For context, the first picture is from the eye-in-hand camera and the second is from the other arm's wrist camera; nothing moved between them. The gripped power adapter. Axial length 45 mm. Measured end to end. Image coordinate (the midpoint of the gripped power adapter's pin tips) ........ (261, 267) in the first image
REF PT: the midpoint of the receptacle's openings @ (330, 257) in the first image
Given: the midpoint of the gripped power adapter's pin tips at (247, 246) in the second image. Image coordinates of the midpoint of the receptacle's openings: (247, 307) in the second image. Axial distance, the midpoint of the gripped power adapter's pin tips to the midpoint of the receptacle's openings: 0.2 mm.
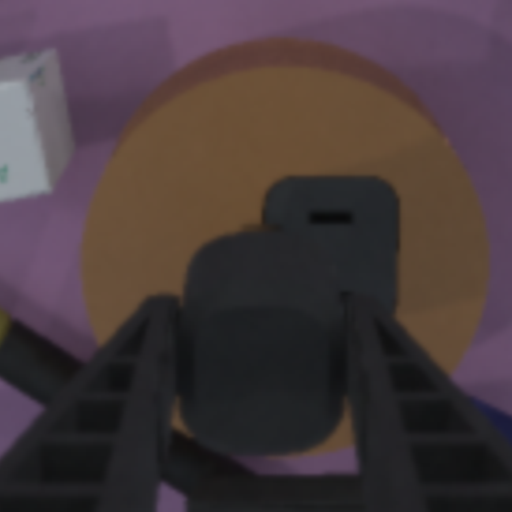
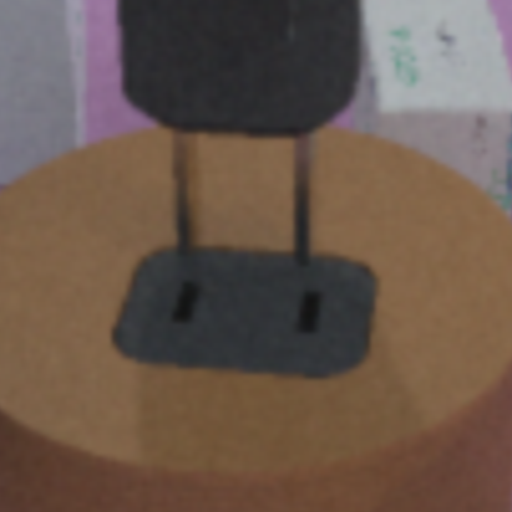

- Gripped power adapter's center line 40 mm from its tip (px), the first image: (261, 363)
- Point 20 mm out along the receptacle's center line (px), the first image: (337, 299)
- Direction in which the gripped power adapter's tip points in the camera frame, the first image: [0.00, -0.34, 0.94]
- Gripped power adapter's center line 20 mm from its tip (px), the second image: (244, 81)
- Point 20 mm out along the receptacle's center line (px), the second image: (244, 137)
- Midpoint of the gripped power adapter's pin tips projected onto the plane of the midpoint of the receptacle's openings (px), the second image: (247, 247)
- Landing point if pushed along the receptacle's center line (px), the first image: (261, 267)
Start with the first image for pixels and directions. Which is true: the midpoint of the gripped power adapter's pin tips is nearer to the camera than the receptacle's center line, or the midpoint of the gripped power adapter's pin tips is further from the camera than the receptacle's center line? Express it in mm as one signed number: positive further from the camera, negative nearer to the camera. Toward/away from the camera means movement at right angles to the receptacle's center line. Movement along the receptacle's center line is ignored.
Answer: 0.7
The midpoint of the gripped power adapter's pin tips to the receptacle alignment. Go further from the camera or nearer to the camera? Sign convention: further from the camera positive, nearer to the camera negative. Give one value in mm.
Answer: -0.7
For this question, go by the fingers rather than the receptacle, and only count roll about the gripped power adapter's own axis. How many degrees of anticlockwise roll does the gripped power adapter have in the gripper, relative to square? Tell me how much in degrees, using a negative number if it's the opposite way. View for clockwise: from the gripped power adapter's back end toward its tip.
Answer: 0
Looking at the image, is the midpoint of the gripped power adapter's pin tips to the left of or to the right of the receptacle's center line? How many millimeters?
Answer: Left, 10.6 mm
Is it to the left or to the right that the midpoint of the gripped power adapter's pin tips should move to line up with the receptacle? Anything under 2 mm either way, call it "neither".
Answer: Right
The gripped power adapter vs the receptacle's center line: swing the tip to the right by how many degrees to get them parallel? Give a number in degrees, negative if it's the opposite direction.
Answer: 0
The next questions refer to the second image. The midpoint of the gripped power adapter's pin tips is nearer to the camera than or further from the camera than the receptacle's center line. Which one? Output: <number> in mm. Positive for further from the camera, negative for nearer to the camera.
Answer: 10.7
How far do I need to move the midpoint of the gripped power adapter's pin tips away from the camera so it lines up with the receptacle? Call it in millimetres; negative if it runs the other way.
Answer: -10.7
